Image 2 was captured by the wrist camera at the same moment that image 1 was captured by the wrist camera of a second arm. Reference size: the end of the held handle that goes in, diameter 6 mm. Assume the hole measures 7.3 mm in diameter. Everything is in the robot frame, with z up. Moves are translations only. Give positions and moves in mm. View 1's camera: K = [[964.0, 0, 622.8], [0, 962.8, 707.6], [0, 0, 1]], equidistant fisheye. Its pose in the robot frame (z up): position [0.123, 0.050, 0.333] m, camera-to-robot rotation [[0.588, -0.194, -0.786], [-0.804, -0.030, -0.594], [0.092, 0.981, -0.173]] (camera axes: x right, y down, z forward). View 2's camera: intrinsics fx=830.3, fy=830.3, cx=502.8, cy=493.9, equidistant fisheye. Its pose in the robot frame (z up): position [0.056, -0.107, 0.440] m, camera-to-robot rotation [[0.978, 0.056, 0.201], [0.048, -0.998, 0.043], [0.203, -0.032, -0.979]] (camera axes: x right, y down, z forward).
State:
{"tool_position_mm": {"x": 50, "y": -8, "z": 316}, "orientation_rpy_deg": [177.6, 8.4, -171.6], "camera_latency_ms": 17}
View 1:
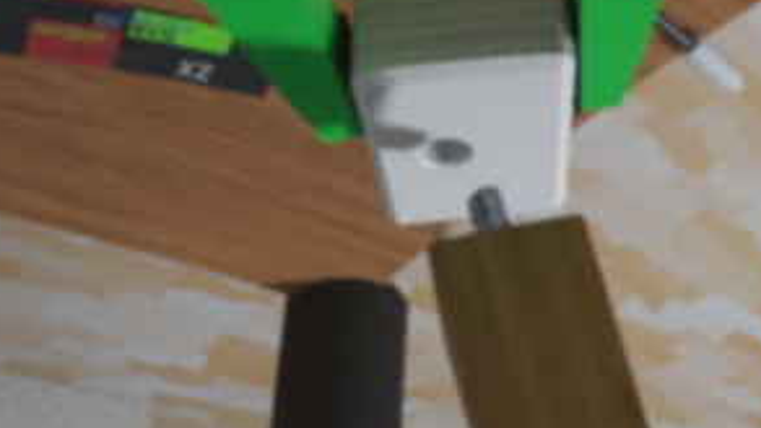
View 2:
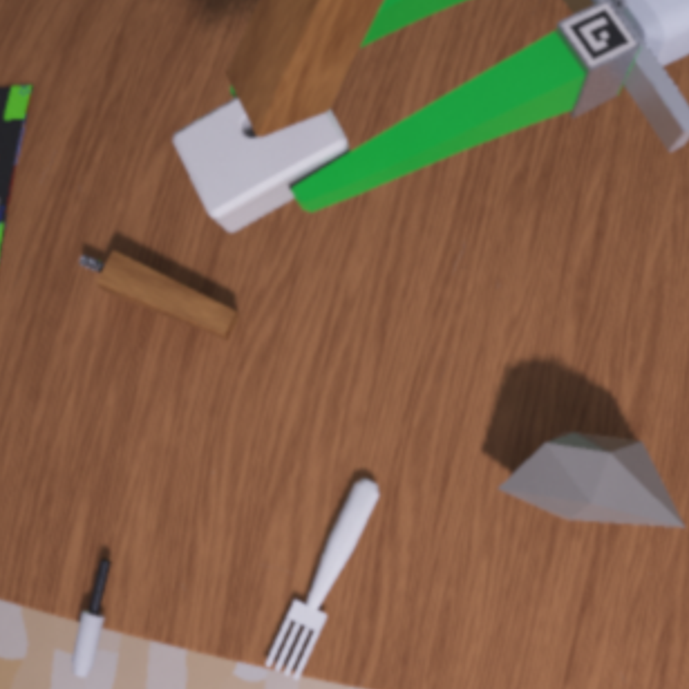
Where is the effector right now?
{"x": 50, "y": -8, "z": 316}
